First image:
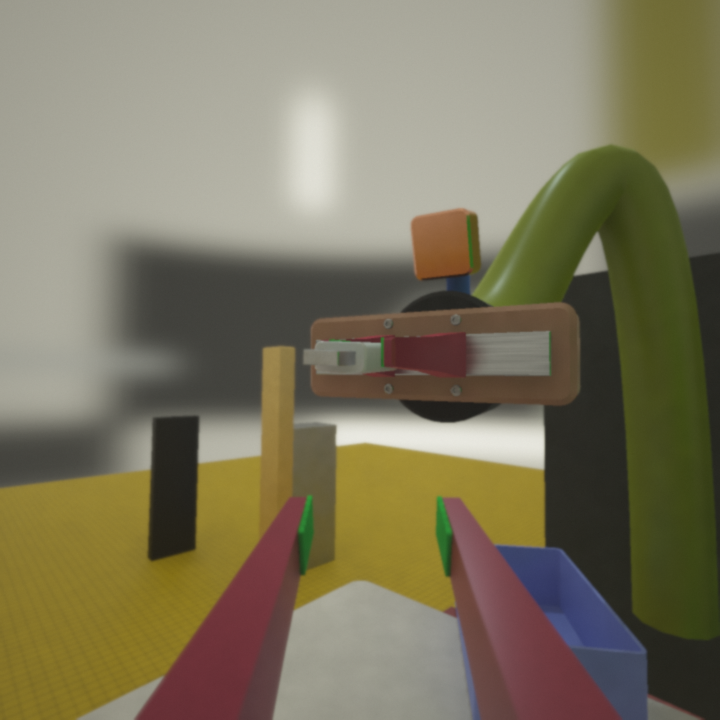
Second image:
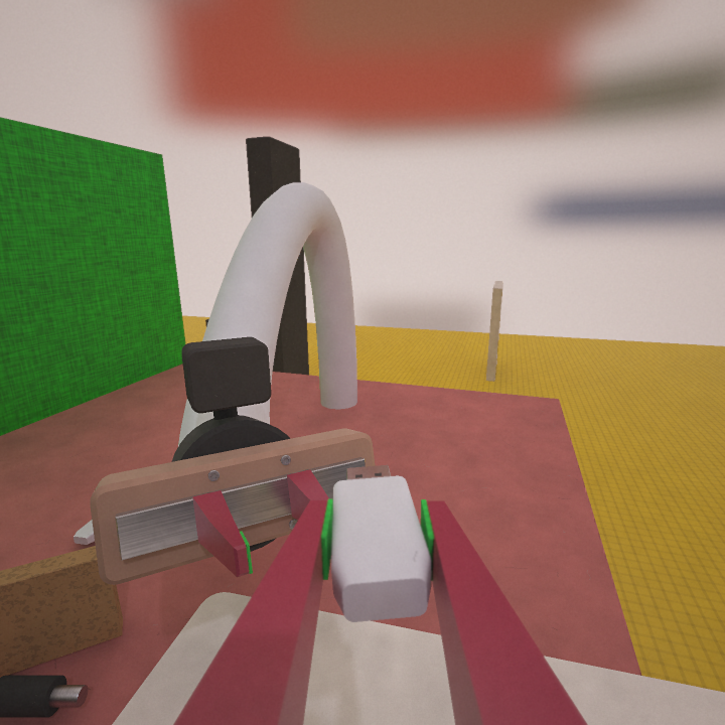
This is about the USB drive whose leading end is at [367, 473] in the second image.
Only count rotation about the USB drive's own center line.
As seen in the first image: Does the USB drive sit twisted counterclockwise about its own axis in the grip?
no
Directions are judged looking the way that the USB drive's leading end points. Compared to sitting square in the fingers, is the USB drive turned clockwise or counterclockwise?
counterclockwise
